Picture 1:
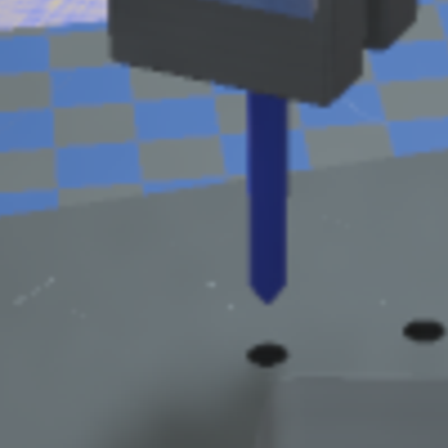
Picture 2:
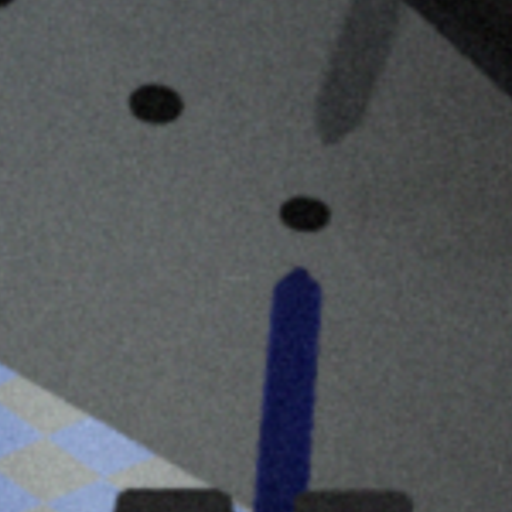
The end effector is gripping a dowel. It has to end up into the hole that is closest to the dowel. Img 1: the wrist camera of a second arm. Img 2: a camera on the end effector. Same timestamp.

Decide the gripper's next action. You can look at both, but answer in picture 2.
It's lined up and straight, so guide it straight in.
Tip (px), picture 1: [267, 302]
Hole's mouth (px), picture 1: [267, 355]
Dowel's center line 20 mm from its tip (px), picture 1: [267, 130]
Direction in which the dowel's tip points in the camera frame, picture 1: [0.10, 0.74, 0.66]
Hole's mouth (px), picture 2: [304, 214]
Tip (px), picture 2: [299, 270]
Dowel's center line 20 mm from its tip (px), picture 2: [283, 467]
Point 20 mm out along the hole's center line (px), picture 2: [287, 398]
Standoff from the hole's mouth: 6.5 mm
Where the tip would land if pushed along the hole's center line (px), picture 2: [304, 214]
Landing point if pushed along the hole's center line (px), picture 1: [267, 355]
